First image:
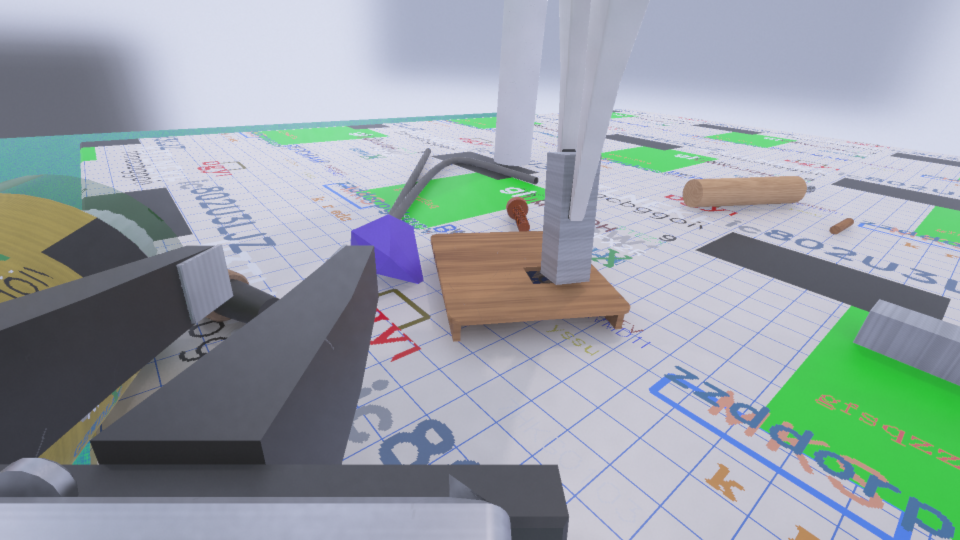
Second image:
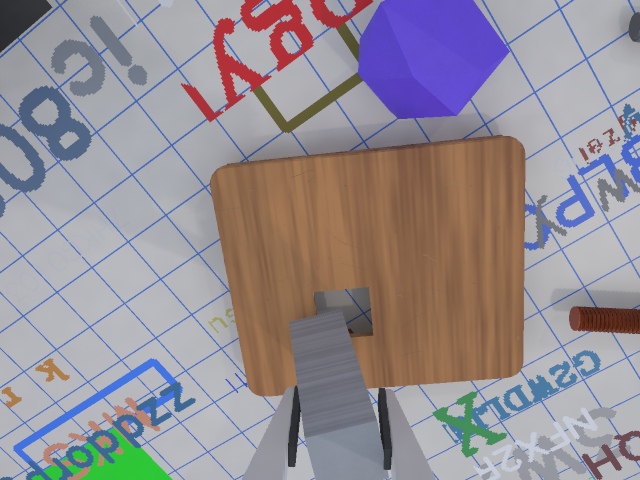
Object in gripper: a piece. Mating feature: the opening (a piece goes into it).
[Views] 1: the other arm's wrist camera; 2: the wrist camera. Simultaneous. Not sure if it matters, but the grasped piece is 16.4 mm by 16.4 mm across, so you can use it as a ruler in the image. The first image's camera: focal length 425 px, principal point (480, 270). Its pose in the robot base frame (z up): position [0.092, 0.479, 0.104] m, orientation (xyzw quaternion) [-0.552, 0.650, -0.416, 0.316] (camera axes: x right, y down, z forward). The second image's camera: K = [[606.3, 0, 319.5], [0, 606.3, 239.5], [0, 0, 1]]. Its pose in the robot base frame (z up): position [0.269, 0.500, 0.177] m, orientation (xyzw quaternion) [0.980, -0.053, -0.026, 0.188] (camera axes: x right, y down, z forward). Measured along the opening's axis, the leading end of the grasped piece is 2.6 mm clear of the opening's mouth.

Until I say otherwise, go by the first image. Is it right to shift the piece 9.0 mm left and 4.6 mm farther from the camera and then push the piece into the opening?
Not yet. Swing the piece's tail end 4° right and 7° closer to the camera, pivoting on its tip. Roll it 5° clockwise, as seen from its tail end. Then make that move, and slide it straight in.
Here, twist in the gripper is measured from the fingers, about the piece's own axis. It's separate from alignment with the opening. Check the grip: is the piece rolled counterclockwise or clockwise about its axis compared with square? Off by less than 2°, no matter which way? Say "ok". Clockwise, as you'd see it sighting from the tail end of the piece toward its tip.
counterclockwise
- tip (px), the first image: (564, 276)
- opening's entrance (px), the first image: (544, 274)
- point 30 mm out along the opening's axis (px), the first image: (552, 214)
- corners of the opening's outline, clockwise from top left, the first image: (522, 267), (555, 265), (568, 282), (533, 284)
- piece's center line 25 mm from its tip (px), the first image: (568, 223)
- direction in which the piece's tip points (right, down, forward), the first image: [-0.01, 0.94, 0.33]
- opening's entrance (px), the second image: (343, 314)
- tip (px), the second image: (320, 338)
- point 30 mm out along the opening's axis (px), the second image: (344, 369)
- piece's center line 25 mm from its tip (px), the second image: (330, 384)
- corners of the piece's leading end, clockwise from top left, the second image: (288, 321), (341, 309), (351, 354), (300, 367)
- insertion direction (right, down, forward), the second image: [0.03, -0.37, 0.93]
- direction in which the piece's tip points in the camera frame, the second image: [-0.11, -0.34, 0.93]
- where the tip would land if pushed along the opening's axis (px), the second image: (320, 334)
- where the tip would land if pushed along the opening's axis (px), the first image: (563, 281)
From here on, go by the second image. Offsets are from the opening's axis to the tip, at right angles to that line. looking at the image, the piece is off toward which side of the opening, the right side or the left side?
the left side
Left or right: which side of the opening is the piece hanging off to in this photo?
left
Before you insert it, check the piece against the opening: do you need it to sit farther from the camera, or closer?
Closer
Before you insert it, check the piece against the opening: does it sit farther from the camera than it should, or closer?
Farther
